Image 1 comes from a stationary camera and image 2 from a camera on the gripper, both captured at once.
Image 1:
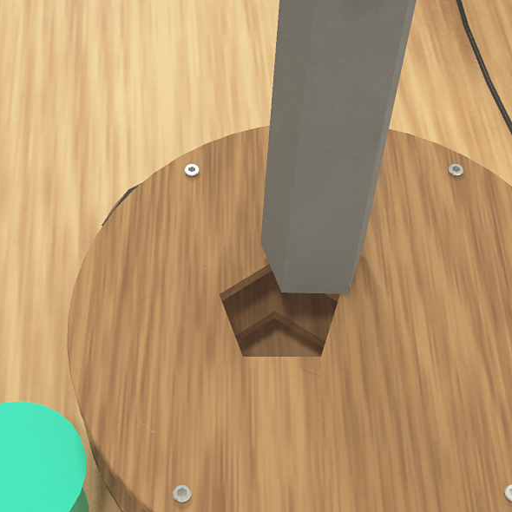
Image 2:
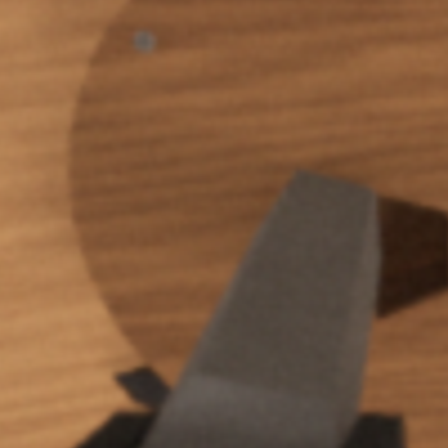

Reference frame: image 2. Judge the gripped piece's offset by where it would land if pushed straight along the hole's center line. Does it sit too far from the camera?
No.
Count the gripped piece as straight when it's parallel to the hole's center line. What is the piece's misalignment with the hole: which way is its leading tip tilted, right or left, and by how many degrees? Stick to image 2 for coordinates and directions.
Right, 3 degrees
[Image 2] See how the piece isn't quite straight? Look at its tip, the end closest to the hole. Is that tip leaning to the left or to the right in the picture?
Right
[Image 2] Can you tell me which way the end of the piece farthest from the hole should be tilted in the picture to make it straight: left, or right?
Right
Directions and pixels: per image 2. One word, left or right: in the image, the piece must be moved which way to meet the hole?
right
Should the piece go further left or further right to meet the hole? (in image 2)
right
